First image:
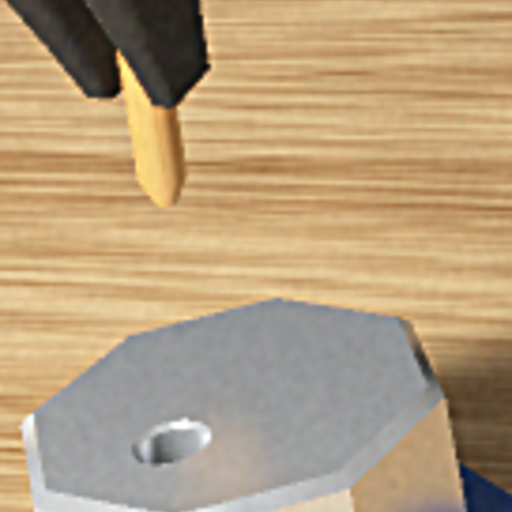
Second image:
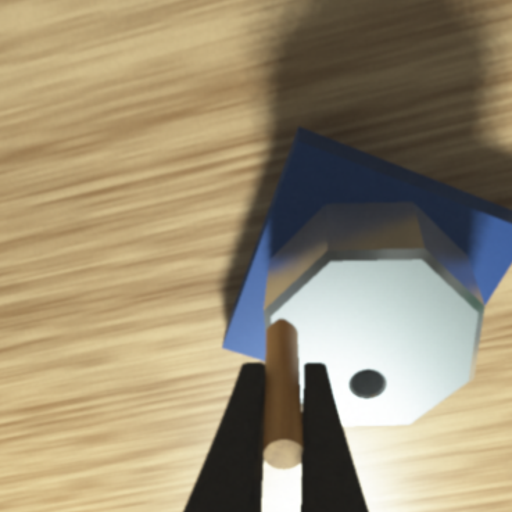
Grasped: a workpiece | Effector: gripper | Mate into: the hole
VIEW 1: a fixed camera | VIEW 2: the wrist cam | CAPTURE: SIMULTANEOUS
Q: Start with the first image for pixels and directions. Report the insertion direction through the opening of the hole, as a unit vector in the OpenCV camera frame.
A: [0.11, 0.92, 0.39]
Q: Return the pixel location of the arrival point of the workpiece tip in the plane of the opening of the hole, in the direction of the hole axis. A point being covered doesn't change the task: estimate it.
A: (190, 307)
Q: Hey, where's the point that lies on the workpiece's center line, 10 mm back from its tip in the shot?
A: (153, 115)
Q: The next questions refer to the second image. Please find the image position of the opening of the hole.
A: (367, 384)
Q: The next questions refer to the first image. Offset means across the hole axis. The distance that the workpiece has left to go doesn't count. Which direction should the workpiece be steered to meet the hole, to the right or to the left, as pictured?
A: It should be steered to the left.
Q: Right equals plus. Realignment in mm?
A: -5 mm
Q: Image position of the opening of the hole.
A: (170, 442)
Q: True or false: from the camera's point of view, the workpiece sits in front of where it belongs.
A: False
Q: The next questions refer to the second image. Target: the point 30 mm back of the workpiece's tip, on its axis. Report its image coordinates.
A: (283, 449)
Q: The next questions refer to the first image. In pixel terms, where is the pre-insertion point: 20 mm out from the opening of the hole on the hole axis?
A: (128, 262)
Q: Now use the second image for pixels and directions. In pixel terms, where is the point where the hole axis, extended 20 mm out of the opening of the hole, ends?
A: (373, 456)
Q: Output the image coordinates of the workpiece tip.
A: (281, 324)
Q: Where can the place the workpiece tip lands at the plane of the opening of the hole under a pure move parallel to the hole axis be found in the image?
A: (284, 284)
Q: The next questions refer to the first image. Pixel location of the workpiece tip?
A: (166, 202)
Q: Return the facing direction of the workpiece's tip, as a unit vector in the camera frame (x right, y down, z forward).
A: [0.05, 0.92, 0.39]
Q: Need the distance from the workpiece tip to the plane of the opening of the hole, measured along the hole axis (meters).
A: 0.013 m
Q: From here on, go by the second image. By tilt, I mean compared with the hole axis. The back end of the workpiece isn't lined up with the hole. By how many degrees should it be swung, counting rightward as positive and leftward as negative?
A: -3.0°
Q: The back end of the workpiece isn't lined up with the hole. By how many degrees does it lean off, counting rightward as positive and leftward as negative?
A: +3.0°
